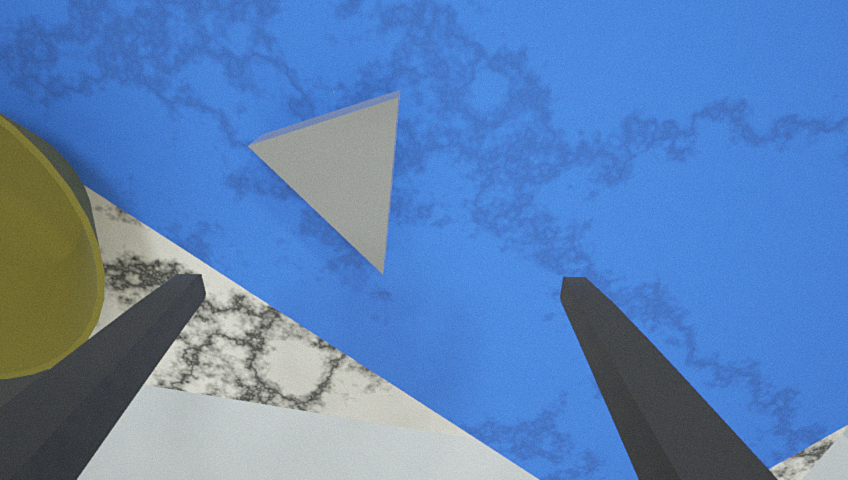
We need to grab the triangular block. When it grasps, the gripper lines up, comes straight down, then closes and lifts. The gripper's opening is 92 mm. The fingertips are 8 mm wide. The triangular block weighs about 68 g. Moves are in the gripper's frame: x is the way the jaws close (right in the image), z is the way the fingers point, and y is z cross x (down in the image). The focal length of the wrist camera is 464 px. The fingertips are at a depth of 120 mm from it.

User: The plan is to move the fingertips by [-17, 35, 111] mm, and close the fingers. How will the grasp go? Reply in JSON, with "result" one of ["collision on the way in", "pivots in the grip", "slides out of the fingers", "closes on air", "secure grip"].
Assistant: {"result": "closes on air"}

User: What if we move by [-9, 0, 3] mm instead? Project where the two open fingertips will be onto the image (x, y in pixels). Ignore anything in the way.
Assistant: [173, 277] and [522, 279]

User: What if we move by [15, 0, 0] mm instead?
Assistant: [261, 284] and [618, 287]

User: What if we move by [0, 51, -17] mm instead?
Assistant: [215, 475] and [551, 477]

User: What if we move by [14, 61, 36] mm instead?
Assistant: [313, 369] and [551, 371]

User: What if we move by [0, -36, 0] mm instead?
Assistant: [171, 147] and [583, 151]

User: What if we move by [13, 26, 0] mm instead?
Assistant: [266, 361] and [592, 364]

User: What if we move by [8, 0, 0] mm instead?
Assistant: [236, 284] and [593, 287]
